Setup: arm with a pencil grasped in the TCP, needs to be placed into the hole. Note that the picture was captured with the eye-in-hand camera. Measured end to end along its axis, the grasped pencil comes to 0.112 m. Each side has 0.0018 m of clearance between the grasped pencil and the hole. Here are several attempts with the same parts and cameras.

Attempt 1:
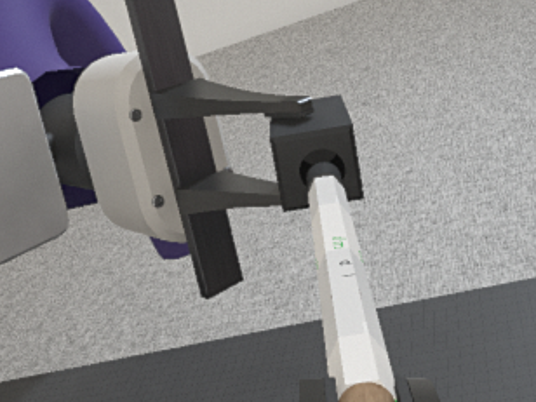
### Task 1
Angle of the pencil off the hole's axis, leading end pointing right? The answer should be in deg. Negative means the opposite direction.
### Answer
0
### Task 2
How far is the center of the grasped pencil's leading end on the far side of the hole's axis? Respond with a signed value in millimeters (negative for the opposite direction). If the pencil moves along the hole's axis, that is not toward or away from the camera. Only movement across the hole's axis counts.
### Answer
0.0
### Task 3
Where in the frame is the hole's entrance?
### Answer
(322, 171)
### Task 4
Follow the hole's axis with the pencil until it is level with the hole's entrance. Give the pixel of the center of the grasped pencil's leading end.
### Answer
(322, 171)

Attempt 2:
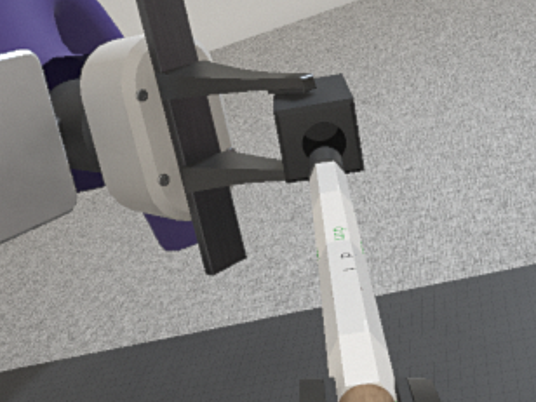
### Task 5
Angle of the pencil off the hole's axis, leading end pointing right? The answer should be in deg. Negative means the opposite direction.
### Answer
1
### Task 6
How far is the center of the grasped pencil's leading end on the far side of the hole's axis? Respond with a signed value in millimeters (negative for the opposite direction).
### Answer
1.0
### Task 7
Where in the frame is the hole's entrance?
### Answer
(324, 143)
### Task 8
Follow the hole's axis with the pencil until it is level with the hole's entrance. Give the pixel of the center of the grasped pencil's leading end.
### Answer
(321, 147)
